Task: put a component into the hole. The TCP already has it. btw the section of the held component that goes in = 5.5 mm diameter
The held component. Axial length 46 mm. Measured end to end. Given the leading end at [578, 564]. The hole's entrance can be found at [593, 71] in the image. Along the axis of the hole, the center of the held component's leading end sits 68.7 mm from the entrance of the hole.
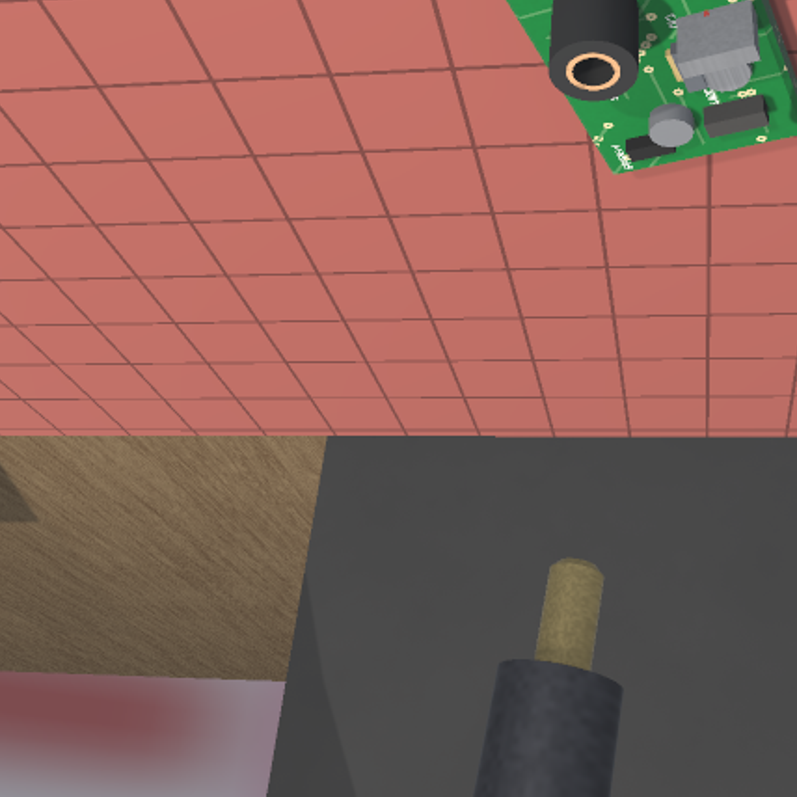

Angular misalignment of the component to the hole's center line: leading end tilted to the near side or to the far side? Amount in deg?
far side, 1°
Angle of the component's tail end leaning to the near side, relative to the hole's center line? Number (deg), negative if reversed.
+1
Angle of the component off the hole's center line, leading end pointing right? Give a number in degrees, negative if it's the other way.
+7
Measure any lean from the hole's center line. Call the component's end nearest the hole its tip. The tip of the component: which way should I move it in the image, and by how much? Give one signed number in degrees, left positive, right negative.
7°
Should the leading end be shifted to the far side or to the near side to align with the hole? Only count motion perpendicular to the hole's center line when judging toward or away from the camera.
far side
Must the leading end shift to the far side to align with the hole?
yes
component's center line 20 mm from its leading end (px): [543, 782]
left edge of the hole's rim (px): [572, 71]
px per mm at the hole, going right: 7.3
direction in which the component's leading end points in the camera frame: [0.19, -0.81, 0.56]
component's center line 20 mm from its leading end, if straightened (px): [571, 786]
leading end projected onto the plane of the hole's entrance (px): [593, 57]
